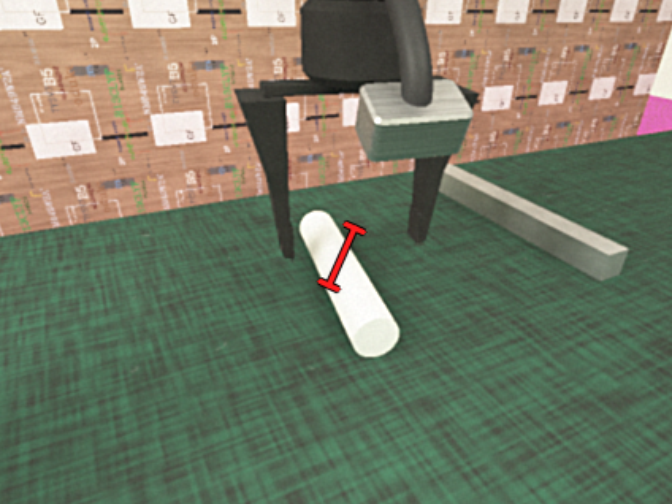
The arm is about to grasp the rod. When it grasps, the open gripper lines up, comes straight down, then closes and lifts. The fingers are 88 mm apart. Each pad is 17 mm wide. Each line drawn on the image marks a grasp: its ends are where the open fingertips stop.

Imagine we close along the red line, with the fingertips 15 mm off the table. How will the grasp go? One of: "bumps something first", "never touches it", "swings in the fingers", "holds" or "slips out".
bumps something first
